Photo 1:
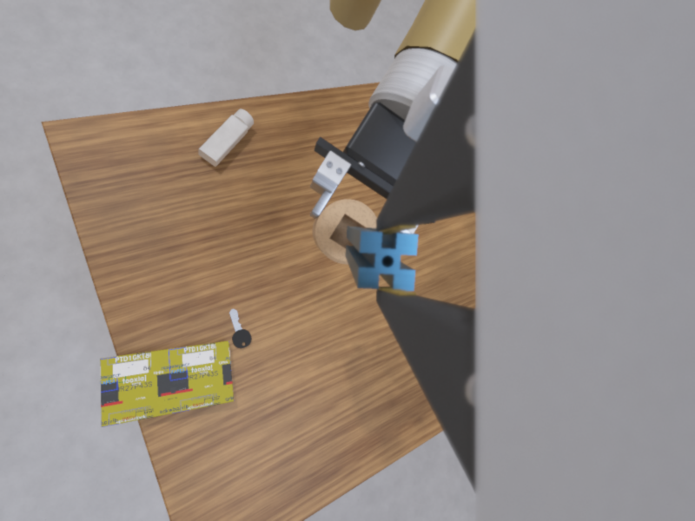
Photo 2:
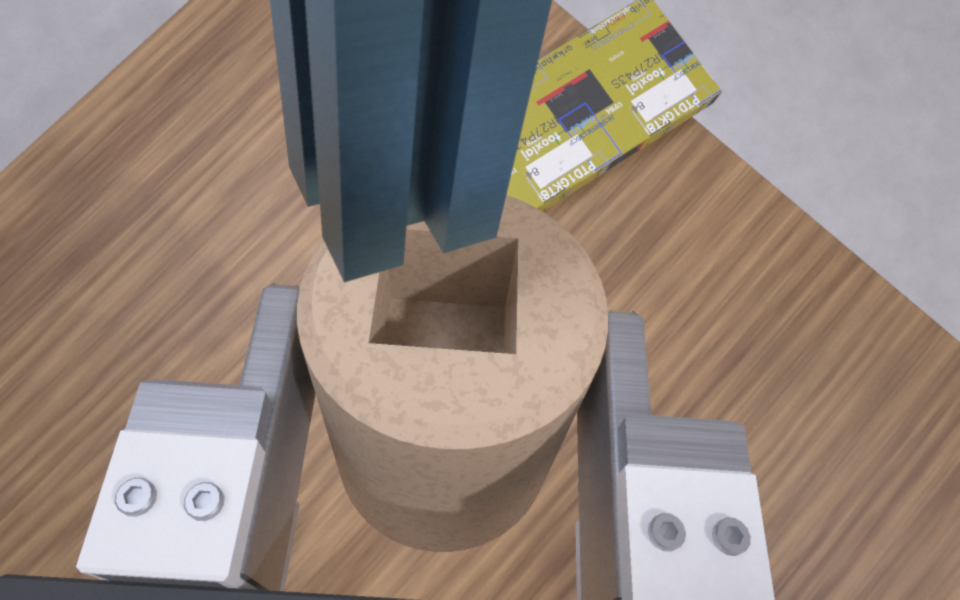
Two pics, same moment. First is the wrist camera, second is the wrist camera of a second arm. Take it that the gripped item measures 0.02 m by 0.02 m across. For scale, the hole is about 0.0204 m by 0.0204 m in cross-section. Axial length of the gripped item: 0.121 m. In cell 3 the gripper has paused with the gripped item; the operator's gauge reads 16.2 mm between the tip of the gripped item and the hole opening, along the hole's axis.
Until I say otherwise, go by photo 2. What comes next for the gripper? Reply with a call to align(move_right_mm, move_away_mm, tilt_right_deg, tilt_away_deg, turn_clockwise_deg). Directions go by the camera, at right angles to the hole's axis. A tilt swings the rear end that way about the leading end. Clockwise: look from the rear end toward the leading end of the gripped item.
align(7.7, -2.1, -4, -3, 29)

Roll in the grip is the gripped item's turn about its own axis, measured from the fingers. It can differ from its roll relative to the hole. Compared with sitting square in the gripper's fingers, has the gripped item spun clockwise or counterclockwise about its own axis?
Clockwise
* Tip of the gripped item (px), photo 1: [361, 242]
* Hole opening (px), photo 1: [349, 233]
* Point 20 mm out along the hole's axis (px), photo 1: [353, 234]
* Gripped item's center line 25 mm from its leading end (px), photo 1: [364, 244]
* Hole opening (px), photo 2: [447, 287]
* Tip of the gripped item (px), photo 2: [391, 202]
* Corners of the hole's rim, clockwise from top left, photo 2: [386, 227], [518, 238], [516, 354], [368, 343]
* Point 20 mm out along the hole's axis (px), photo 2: [453, 195]
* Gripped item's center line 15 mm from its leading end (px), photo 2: [396, 105]
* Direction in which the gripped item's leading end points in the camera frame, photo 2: [-0.14, 0.59, 0.80]
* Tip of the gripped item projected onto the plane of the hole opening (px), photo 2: [395, 275]
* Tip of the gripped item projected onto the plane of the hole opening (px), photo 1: [357, 241]

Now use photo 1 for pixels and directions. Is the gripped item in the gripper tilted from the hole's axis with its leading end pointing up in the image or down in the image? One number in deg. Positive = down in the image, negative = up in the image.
-1
